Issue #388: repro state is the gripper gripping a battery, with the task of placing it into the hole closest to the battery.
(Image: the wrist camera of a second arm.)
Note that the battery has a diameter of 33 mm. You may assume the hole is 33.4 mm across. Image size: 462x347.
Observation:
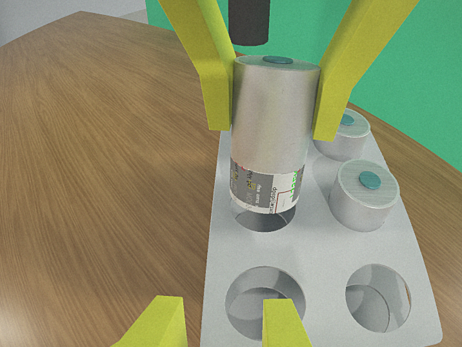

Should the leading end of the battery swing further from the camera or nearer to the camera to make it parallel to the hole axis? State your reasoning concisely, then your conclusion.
Leading end at (264, 191)
50 mm back along its center line: (275, 88)
If it were straight, that would be at (272, 99)
The difference has a component of 14.0 px further from the camera
At about 1.24 px/mm, that's 14.0 / 1.24 = 11.3 mm
Its upper end leans asin(11.3 / 50) = 13° that way, so its leading end points nearer to the camera
Answer: Further
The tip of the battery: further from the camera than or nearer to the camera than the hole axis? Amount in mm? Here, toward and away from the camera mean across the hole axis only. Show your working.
Leading end at (264, 191), hole at (262, 204)
Gap along the axis ≈ 9.6 mm
Pushed straight in, it lands at (263, 204)
Its miss has a component of 0.1 px nearer to the camera
Scale that way ≈ 1.55 px/mm
Offset = 0.1 / 1.55 = 0.1 mm
Answer: Nearer, 0.1 mm
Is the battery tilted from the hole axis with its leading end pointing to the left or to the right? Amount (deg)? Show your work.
Leading end at (264, 191)
50 mm back along its center line: (275, 88)
If it were straight, that would be at (272, 99)
The difference has a component of 2.1 px to the right
At about 2.68 px/mm, that's 2.1 / 2.68 = 0.8 mm
Its upper end leans asin(0.8 / 50) = 1° that way, so its leading end points to the left
Answer: Left, 1 degree
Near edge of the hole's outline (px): (260, 232)
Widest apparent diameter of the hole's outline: 66 px
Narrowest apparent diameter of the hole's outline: 51 px
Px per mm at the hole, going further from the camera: 1.5
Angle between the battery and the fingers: 13 degrees
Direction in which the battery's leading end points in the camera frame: [-0.05, 0.78, 0.62]
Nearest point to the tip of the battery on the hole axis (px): (264, 191)
